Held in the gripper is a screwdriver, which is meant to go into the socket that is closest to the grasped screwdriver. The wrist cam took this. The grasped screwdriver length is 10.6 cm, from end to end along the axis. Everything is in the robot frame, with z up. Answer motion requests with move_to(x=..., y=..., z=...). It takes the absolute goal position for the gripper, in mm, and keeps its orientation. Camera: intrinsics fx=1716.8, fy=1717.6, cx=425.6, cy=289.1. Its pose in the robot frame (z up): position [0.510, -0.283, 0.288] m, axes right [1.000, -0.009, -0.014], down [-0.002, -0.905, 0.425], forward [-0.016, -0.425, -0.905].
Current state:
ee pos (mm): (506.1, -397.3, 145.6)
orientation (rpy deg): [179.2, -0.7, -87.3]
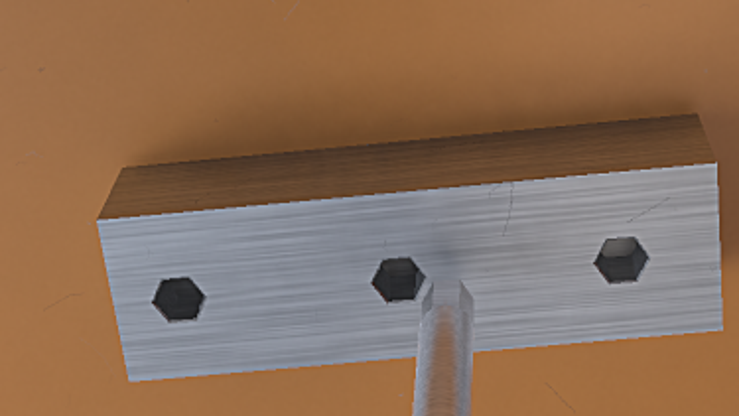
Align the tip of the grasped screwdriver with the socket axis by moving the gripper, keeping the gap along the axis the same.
move_to(x=498.4, y=-398.1, z=145.6)

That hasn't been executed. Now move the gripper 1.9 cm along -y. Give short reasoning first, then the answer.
Now at (506.1, -397.3, 145.6)
Move by (0.0, -19.0, 0.0)
x: 506.1 + 0.0 = 506.1
y: -397.3 - 19.0 = -416.3
z: 145.6 + 0.0 = 145.6
Final answer: move_to(x=506.1, y=-416.3, z=145.6)
